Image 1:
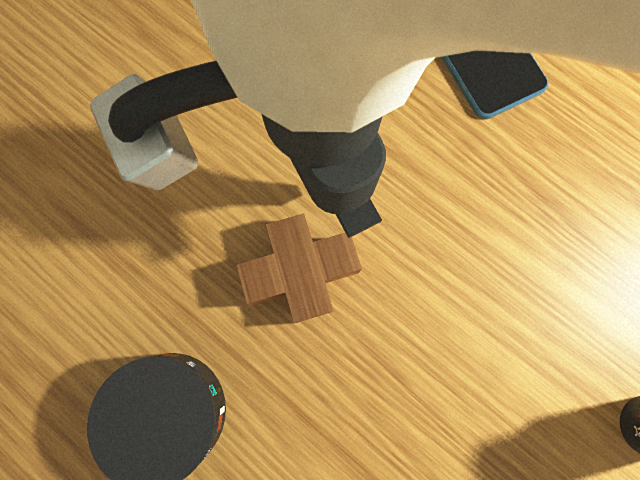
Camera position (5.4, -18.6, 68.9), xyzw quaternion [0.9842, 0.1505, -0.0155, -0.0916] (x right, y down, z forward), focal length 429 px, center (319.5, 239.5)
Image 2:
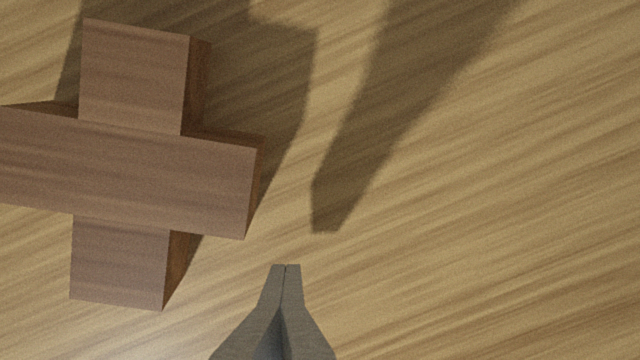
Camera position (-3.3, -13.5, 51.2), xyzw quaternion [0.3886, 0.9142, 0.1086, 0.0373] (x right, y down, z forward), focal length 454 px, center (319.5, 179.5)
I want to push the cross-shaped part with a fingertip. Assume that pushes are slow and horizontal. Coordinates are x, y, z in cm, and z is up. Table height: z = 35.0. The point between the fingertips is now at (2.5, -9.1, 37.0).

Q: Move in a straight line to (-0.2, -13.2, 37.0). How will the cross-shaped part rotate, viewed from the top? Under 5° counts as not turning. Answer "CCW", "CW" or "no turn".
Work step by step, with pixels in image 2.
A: The push goes from (286, 290) to (249, 152).
In image 2, it goes mostly up.
The center of mass is at (142, 166). Projected to the push's height, it's at (136, 169).
The push's line passes right of the center of mass.
Pushing up, right of the center of mass, turns it counterclockwise.
Answer: CCW

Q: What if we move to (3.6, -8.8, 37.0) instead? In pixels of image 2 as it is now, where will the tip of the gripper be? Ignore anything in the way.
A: (270, 317)
